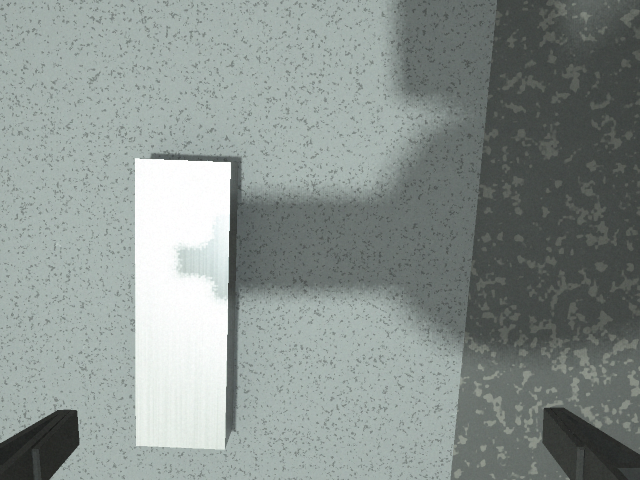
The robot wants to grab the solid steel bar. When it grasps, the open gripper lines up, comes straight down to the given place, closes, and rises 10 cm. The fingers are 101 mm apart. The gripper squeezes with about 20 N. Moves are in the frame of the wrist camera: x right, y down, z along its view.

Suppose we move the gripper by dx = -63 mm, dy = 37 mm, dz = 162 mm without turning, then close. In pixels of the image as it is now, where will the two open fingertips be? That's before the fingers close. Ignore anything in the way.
[85, 398] and [289, 397]

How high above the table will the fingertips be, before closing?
17 mm

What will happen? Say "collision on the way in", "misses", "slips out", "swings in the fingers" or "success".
swings in the fingers
